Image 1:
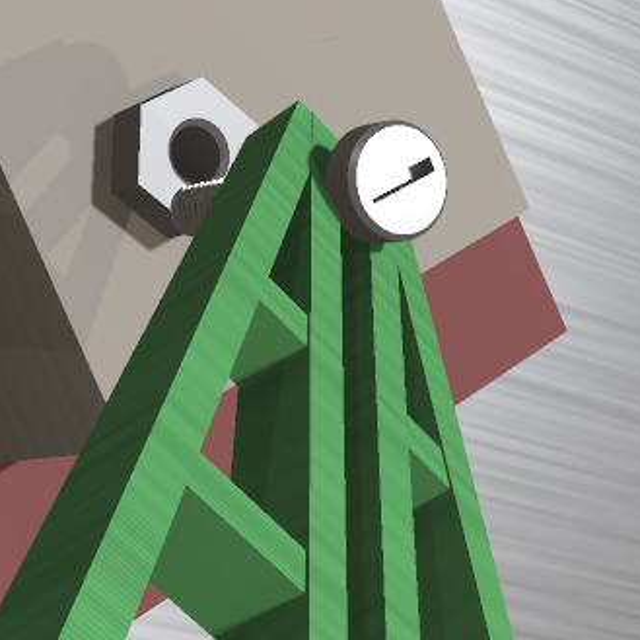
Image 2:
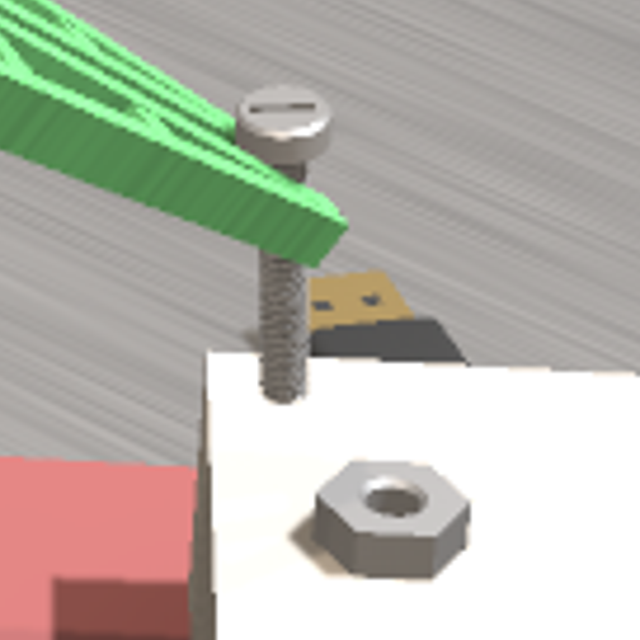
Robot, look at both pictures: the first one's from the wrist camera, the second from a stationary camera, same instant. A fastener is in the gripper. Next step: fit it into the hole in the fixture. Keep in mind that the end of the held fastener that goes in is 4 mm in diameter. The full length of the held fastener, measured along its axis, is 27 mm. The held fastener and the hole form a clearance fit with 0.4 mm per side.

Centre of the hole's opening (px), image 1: (199, 153)
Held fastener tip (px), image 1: (192, 210)
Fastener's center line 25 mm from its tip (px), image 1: (381, 182)
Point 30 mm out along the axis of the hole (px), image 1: (426, 82)
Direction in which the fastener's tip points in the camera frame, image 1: [-0.54, 0.13, 0.83]
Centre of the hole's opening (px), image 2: (393, 497)
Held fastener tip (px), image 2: (284, 392)
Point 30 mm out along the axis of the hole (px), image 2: (423, 183)
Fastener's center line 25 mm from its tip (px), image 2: (283, 132)
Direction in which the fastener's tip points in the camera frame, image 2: [0.08, 0.86, 0.50]
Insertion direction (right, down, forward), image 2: [0.00, 0.88, 0.47]
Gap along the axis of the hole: 1.12 cm
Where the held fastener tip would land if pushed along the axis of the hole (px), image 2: (274, 507)
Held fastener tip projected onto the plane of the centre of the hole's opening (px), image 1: (117, 231)
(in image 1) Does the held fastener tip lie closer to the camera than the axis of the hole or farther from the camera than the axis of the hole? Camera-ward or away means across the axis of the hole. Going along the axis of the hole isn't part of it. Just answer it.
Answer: Closer
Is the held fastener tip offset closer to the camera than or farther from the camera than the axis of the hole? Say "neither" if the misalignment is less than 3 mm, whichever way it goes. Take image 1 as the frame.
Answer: Closer
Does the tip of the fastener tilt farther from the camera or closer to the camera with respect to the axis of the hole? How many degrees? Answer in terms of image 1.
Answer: Farther, 3.9°
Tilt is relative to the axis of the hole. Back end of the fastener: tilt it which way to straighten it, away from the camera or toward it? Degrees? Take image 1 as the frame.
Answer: Away from the camera, 3.9°
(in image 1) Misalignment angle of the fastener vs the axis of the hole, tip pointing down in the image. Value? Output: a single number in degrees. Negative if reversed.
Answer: -3.2
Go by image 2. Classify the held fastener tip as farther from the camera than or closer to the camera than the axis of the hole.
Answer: Closer
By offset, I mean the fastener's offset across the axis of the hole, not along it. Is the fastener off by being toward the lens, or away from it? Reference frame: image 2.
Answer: Toward the lens, 3.4 mm.
